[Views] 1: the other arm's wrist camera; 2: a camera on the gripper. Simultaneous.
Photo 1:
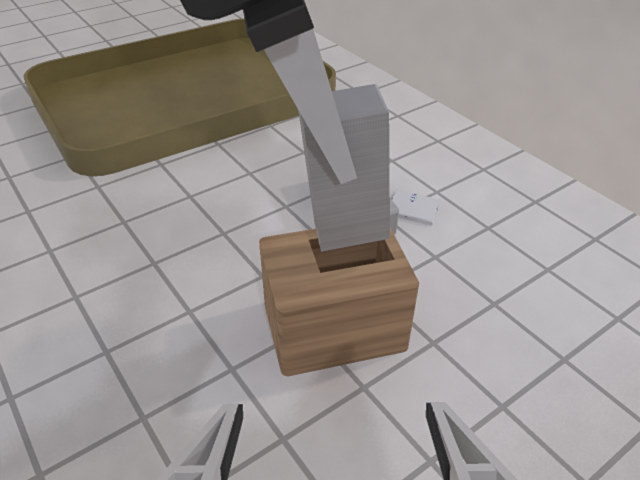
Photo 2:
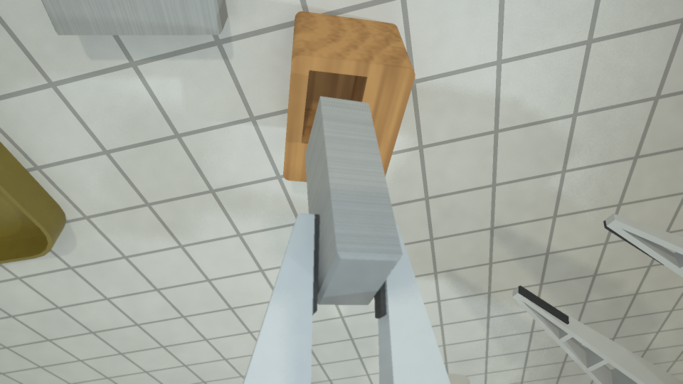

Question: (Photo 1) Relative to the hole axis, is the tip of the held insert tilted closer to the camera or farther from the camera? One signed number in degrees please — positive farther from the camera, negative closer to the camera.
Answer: 5.8
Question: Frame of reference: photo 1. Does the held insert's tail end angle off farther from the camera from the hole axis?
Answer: No
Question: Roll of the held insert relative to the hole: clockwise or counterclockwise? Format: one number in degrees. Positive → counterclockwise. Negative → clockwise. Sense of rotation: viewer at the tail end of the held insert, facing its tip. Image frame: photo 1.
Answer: -4.9
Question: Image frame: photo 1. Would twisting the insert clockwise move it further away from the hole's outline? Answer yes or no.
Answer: Yes
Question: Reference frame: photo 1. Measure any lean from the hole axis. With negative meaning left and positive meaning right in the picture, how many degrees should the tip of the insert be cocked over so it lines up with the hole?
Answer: -5.2°
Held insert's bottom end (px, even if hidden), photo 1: (351, 232)
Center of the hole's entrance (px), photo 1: (350, 249)
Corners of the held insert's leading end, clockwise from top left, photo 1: (317, 225), (378, 214), (386, 238), (323, 250)
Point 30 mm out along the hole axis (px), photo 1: (353, 195)
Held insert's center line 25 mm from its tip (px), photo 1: (348, 188)
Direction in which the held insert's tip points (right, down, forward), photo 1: [0.09, 0.67, 0.74]
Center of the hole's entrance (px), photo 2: (332, 112)
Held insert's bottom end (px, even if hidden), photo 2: (334, 128)
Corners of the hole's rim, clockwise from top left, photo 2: (309, 70), (367, 76), (352, 147), (301, 143)
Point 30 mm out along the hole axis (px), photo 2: (335, 159)
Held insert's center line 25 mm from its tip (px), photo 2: (341, 177)
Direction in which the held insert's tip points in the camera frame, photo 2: [-0.10, -0.77, 0.63]
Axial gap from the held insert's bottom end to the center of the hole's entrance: 1.08 cm
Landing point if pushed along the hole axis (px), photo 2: (333, 112)
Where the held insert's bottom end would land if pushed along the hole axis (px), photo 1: (350, 250)
